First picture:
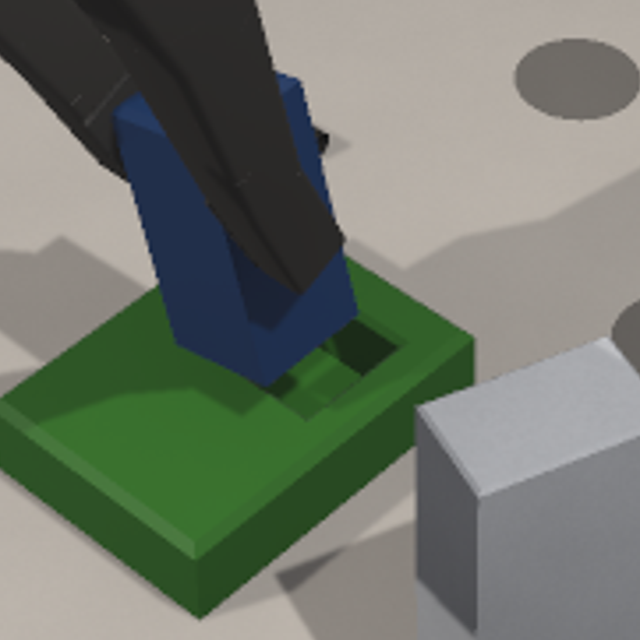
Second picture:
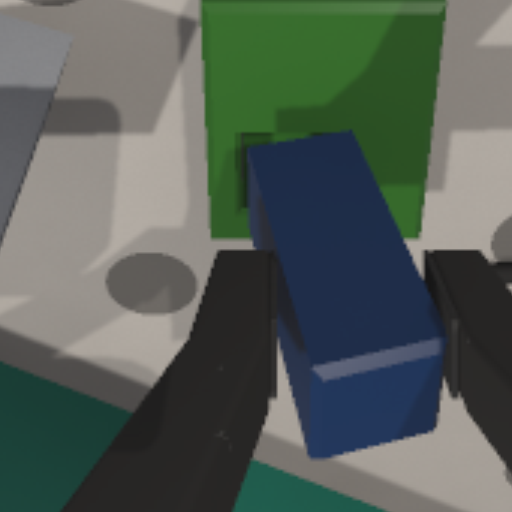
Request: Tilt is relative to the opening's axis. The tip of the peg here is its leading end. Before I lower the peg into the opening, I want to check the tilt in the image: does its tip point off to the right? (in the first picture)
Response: Yes
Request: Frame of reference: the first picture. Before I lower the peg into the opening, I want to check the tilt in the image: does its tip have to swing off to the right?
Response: No
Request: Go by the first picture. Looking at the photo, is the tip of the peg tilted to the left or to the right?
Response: To the right.
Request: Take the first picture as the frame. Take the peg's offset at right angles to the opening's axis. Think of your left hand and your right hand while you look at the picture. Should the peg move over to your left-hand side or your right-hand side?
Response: It should move over to the right-hand side.
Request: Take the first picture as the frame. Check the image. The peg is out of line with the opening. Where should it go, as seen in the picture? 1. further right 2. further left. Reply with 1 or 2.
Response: 1
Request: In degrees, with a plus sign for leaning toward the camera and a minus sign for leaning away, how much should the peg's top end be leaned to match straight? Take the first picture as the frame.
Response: +9°
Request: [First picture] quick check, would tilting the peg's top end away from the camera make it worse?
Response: yes
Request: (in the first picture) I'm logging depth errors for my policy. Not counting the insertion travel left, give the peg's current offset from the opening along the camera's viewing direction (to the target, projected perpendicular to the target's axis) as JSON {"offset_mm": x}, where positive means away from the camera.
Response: {"offset_mm": -3.6}
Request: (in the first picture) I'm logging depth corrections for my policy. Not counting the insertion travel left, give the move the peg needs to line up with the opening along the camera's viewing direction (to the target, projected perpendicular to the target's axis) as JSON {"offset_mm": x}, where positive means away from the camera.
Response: {"offset_mm": 3.6}
